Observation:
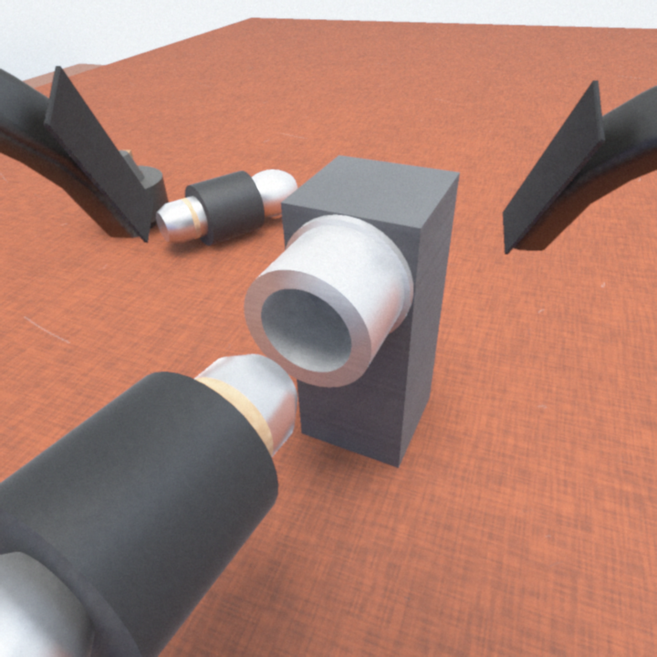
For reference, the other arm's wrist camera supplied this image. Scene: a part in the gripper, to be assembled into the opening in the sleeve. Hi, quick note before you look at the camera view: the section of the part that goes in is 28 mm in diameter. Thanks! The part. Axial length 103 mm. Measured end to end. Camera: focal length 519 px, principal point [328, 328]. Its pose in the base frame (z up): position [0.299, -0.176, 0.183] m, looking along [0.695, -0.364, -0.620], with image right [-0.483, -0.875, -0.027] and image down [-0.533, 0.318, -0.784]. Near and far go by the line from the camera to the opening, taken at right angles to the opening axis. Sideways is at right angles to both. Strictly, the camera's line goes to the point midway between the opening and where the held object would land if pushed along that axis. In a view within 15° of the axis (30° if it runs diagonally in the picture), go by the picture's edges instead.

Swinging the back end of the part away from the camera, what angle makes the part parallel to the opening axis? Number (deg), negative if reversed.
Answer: 3

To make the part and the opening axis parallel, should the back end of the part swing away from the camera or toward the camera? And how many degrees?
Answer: away, 3°

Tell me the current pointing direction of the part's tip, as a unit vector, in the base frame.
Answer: [0.54, -0.84, -0.10]

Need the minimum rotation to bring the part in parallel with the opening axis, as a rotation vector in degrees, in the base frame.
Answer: [-5, -3, 3]

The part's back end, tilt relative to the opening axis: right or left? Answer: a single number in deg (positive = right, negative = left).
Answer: -6

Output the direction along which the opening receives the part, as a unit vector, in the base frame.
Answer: [0.58, -0.81, 0.00]

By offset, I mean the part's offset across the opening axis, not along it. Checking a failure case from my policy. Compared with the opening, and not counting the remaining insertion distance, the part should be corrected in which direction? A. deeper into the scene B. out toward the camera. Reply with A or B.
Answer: B

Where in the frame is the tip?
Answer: [265, 386]

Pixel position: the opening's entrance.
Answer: [304, 332]

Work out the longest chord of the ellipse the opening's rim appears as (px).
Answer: 102 px

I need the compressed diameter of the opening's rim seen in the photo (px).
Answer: 69 px

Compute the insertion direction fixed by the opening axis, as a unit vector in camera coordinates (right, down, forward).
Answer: [0.43, -0.57, 0.70]

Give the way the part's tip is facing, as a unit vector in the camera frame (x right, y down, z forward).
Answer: [0.48, -0.47, 0.74]

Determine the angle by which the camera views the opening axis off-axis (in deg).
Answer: 47°

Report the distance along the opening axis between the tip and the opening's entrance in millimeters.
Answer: 18.2 mm

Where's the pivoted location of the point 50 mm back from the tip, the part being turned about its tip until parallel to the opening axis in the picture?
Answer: [142, 542]

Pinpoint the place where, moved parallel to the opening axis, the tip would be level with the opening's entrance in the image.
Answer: [296, 346]
